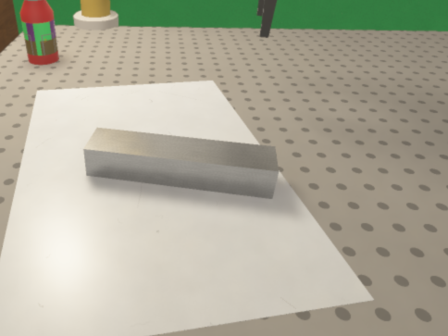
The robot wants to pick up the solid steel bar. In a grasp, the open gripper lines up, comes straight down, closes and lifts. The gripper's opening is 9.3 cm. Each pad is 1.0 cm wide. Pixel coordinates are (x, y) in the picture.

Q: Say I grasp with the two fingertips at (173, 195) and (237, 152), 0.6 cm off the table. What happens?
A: It swings in the fingers, since they grip too far from its center of mass.
